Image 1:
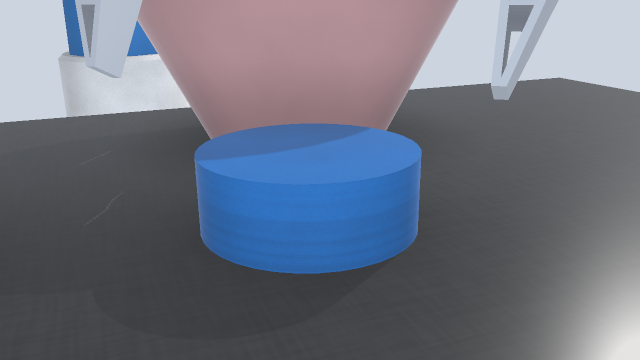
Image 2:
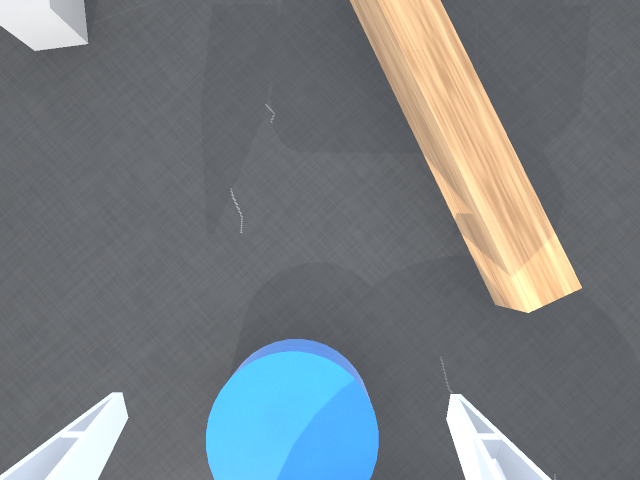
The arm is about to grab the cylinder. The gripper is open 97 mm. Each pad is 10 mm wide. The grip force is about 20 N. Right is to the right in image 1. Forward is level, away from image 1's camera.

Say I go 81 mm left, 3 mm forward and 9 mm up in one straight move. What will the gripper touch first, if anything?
Nothing
